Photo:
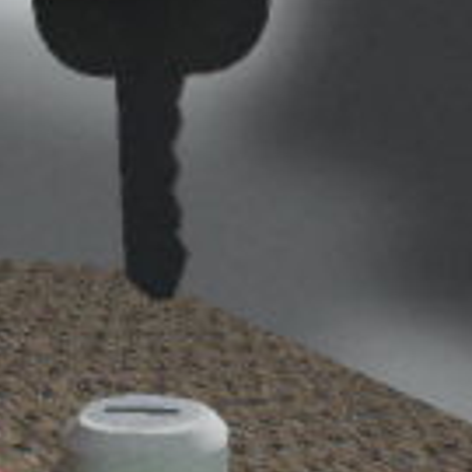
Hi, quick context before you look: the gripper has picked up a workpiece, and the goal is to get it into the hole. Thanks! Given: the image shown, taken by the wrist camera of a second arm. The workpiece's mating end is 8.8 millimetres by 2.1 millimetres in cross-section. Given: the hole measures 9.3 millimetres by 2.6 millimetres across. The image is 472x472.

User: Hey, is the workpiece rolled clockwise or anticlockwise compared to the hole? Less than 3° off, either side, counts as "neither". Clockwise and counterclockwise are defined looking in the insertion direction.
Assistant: clockwise
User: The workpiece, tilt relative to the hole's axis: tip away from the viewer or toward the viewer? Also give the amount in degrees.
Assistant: toward, 2.5°
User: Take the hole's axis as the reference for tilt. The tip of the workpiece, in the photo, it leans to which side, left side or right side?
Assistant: right
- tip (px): [163, 299]
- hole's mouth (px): [142, 410]
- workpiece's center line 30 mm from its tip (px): [152, 43]
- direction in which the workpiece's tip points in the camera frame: [0.03, 0.98, 0.18]
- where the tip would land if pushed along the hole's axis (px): [162, 411]
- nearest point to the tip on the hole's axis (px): [142, 298]
